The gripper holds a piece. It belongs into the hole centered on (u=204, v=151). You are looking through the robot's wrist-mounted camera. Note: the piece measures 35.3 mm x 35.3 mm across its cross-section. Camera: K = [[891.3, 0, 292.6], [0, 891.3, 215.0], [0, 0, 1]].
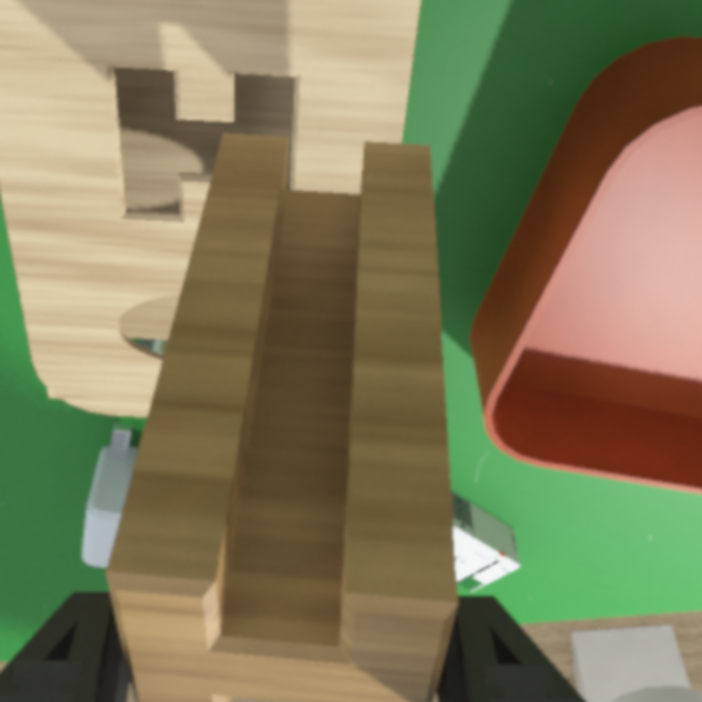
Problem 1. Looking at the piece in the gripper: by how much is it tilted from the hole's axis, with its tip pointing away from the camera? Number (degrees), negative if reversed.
-2.0
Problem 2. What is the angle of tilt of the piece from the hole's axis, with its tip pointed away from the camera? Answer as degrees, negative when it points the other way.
-2.0
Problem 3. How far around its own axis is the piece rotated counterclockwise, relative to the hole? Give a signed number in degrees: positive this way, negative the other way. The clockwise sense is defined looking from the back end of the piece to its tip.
1.6
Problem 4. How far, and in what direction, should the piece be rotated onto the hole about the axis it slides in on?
1.6 degrees clockwise
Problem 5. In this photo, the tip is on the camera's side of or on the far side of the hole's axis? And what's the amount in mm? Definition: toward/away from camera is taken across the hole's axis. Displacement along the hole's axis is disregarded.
6.1 mm to the camera's side
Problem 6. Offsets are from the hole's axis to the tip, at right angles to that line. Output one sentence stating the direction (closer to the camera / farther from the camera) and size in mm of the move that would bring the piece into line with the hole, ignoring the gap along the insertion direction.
Move it 6.1 mm farther from the camera.
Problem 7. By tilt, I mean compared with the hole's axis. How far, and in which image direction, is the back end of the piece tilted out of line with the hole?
2.8° to the left
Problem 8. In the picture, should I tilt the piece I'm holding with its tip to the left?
Yes
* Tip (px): (322, 215)
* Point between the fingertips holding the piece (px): (283, 610)
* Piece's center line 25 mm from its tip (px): (313, 311)
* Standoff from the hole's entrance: 26.2 mm
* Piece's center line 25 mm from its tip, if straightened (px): (321, 308)
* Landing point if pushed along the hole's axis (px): (323, 139)
